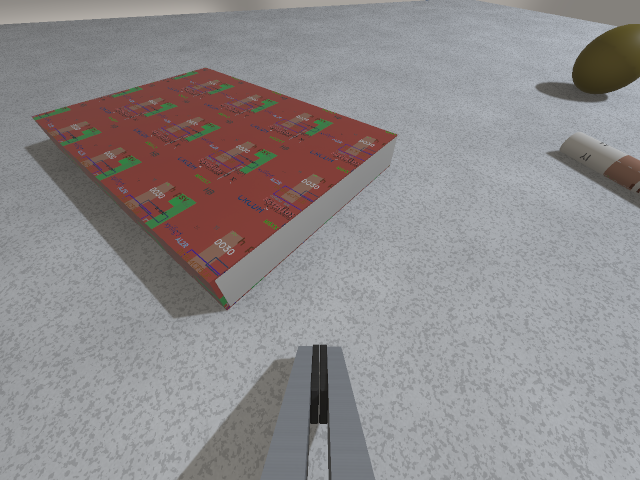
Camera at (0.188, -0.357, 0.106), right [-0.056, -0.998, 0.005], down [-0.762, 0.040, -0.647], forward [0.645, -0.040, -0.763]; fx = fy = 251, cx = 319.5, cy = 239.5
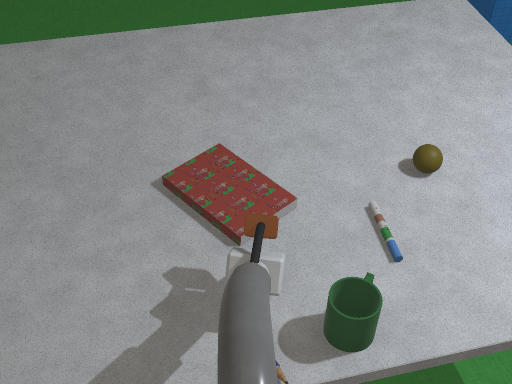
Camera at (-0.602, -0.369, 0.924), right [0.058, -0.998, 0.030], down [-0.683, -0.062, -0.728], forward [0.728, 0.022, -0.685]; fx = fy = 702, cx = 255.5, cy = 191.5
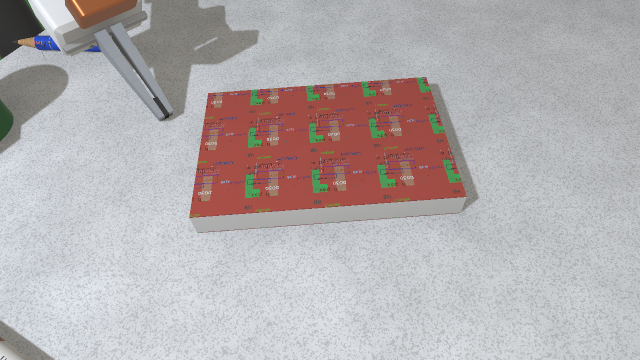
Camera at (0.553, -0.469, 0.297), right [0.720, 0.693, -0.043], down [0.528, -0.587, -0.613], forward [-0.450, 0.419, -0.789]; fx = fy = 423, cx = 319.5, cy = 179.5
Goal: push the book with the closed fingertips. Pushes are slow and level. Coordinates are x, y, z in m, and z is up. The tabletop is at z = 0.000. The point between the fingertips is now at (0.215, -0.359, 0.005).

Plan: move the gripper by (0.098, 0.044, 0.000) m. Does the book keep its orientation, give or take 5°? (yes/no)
yes

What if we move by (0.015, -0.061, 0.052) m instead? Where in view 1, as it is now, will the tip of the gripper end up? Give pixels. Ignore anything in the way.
(545, 227)
